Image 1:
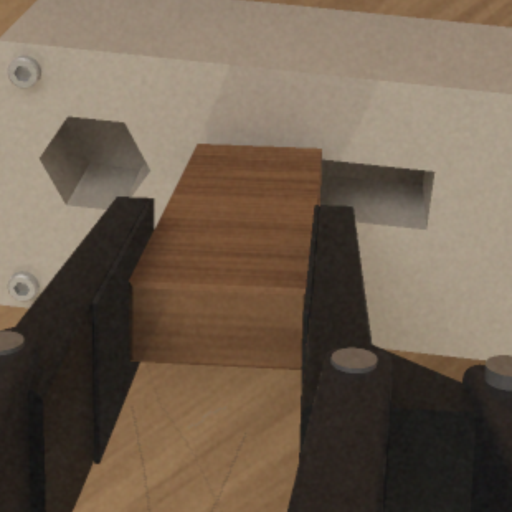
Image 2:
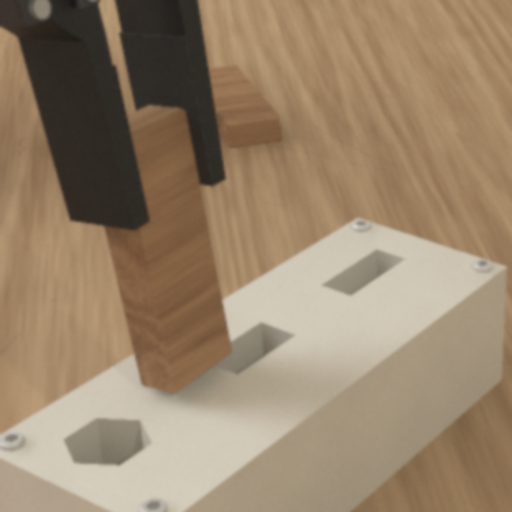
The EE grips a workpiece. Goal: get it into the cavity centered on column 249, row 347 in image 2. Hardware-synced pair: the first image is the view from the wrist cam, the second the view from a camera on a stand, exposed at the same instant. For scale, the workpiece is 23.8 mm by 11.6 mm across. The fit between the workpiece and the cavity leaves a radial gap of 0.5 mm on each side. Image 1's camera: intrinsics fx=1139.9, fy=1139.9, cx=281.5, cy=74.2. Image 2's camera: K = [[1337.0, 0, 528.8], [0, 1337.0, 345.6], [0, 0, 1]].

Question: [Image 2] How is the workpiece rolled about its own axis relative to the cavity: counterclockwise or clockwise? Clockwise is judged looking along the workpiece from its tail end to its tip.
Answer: Counterclockwise

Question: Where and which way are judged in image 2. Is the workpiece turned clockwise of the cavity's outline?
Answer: No.

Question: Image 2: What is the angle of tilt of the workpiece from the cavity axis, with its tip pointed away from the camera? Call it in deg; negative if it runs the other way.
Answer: -6

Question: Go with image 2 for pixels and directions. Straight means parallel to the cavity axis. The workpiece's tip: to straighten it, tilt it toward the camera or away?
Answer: Away, by 6°.

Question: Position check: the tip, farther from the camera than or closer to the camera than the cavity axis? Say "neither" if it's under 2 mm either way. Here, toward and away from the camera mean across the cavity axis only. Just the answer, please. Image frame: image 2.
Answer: Closer

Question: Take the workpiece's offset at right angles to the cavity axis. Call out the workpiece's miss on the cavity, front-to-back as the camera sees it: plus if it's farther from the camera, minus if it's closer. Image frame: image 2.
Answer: -13 mm

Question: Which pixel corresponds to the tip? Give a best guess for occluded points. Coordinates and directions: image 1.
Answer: [259, 174]

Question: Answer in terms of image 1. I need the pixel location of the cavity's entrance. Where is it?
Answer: [366, 194]

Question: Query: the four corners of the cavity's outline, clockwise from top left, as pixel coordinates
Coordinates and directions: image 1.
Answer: [306, 157], [435, 171], [426, 230], [300, 216]

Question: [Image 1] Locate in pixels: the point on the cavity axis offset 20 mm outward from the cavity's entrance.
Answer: [366, 243]

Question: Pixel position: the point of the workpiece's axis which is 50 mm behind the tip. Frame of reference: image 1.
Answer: [232, 272]

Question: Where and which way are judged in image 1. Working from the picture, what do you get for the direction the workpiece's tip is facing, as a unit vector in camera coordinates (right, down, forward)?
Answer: [0.06, -0.21, 0.98]

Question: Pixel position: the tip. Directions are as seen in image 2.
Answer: [188, 370]

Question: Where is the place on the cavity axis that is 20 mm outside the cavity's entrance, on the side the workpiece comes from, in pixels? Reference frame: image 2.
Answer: [245, 285]

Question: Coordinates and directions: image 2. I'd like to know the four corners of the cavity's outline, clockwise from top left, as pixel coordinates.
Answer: [201, 360], [261, 321], [295, 335], [237, 374]

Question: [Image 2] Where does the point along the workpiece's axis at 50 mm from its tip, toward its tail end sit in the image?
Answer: [150, 196]

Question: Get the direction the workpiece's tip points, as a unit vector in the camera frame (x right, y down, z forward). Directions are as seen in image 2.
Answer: [0.07, 0.88, 0.47]

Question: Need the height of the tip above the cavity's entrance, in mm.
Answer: 3 mm

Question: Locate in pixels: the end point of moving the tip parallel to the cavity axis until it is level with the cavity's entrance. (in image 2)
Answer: [189, 378]

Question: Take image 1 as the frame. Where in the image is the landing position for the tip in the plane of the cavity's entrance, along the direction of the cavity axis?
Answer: [260, 168]
